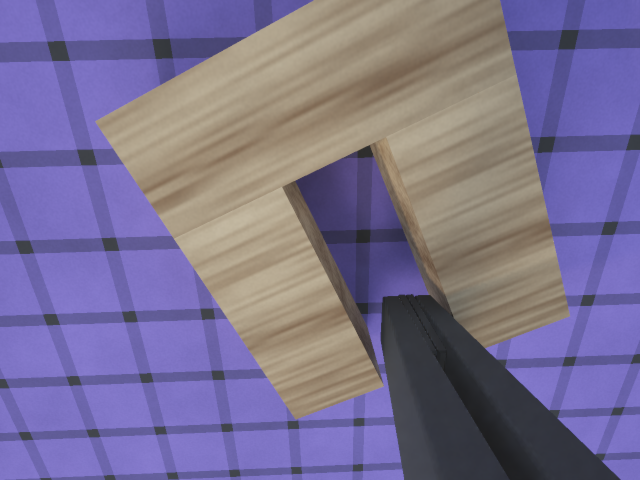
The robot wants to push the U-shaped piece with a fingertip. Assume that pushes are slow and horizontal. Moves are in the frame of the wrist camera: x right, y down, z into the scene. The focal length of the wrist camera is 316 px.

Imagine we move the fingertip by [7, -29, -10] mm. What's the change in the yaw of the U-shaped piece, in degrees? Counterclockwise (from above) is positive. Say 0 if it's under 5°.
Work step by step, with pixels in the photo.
The push goes from [403, 315] to [439, 221].
In the photo, it goes mostly up.
The center of mass is at [350, 203].
The push's line passes right of the center of mass.
Pushing up, right of the center of mass, turns it counterclockwise.
Answer: 20

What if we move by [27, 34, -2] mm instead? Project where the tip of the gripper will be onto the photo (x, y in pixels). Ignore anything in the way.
[493, 426]

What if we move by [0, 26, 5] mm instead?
[399, 390]

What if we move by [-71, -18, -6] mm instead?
[165, 260]

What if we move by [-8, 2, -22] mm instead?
[394, 346]
